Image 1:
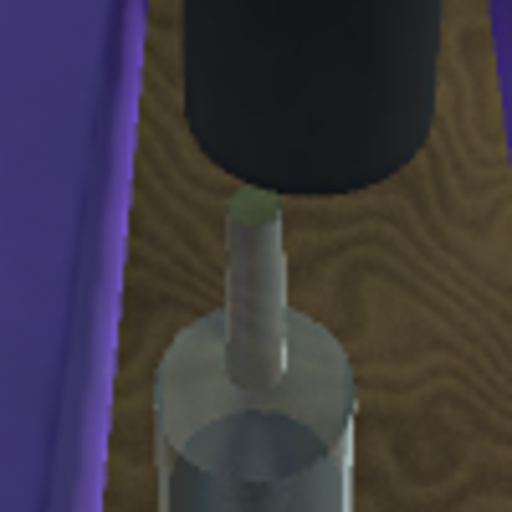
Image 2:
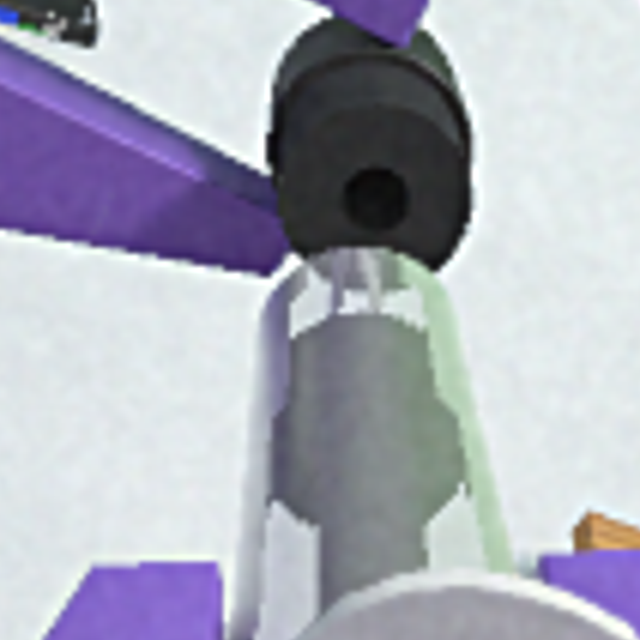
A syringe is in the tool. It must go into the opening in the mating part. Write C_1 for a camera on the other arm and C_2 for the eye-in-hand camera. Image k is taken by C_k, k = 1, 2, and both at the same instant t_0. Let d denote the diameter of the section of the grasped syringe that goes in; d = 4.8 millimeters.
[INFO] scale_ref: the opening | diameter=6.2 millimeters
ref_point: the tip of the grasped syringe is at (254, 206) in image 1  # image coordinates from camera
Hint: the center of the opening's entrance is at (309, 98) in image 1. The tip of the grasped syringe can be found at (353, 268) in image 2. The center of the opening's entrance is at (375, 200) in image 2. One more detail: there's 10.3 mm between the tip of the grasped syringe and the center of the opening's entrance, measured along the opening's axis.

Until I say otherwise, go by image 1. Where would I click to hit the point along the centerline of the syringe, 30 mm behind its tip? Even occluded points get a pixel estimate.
(254, 464)
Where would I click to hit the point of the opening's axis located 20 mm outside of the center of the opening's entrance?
(304, 292)
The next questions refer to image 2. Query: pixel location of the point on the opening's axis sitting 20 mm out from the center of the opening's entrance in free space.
(383, 266)
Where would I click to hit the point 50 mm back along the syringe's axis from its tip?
(369, 510)
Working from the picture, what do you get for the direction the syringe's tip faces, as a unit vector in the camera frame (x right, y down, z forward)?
[0.00, -0.37, 0.93]
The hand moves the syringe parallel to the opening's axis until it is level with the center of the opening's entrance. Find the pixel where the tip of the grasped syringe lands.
(351, 234)
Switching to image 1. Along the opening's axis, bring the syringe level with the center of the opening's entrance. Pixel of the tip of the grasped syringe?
(255, 102)
